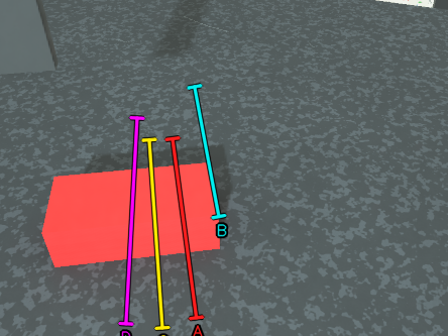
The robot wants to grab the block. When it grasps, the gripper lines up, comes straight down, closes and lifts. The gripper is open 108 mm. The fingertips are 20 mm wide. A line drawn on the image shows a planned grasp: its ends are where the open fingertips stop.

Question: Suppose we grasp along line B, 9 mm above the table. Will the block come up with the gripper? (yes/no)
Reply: no
